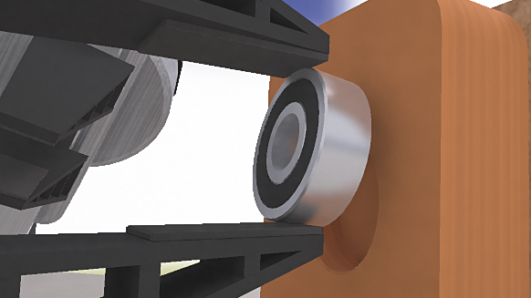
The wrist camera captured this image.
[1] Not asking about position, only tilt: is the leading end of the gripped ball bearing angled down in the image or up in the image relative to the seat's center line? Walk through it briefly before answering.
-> Leading end at [328, 153]
10 mm back along its center line: [269, 137]
If it were straight, that would be at [268, 148]
The difference has a component of 11.0 px up in the image
At about 6.78 px/mm, that's 11.0 / 6.78 = 1.6 mm
Its tail end leans asin(1.6 / 10) = 9° that way, so its leading end points down in the image
Final answer: down
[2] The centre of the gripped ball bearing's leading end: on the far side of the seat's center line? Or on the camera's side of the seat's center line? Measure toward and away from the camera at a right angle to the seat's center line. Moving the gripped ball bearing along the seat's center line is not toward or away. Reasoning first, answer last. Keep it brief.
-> Leading end at [328, 153], seat at [337, 201]
Gap along the axis ≈ 5.7 mm
Pushed straight in, it lands at [358, 155]
Its miss has a component of 19.1 px towards the camera
Scale that way ≈ 3.1 px/mm
Offset = 19.1 / 3.1 = 6.2 mm
Final answer: camera's side
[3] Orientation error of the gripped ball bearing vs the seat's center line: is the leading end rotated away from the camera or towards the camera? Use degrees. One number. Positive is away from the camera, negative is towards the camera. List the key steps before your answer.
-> If it were straight, the gripped ball bearing would be seen about 61° from end-on
It's seen about 62° from end-on
Its tail end leans 62 - 61 = 1° away from the camera, so its leading end points towards the camera
Final answer: -1
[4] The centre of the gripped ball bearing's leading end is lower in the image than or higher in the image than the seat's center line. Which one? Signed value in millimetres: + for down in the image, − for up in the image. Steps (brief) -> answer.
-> Leading end at [328, 153], seat at [337, 201]
Gap along the axis ≈ 5.7 mm
Pushed straight in, it lands at [358, 155]
Its miss has a component of 46.9 px up in the image
Scale that way ≈ 5.83 px/mm
Offset = 46.9 / 5.83 = 8.0 mm
Final answer: -8.0
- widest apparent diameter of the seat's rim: 139 px
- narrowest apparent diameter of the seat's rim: 72 px
